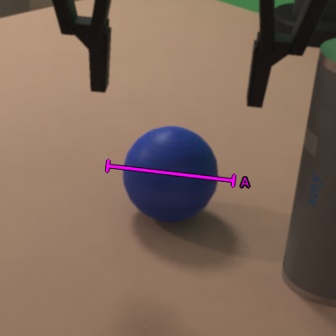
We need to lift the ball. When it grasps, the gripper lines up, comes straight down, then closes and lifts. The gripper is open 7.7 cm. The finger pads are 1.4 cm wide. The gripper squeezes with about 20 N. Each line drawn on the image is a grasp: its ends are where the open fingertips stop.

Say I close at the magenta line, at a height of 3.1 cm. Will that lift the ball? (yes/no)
yes
